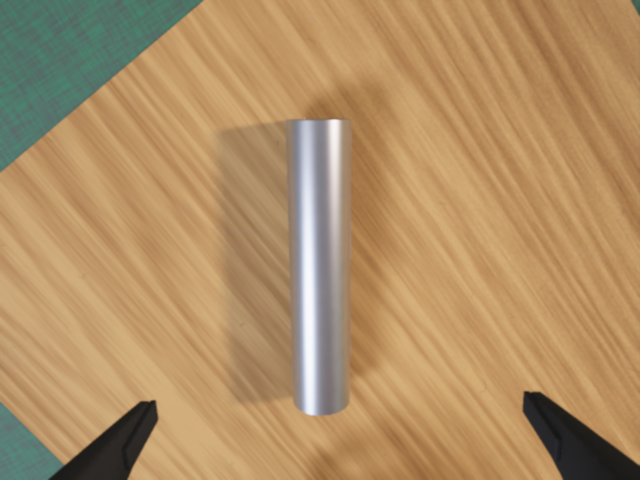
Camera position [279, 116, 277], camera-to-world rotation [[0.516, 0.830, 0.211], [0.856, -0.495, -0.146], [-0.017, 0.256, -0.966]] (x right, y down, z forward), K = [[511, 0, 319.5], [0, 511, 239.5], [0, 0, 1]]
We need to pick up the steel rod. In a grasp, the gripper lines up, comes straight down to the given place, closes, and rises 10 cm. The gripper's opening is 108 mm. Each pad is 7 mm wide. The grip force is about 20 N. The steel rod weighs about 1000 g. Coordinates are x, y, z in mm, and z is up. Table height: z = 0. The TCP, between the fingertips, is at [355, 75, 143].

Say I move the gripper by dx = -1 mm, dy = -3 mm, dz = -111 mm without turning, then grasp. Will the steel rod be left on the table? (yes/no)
yes
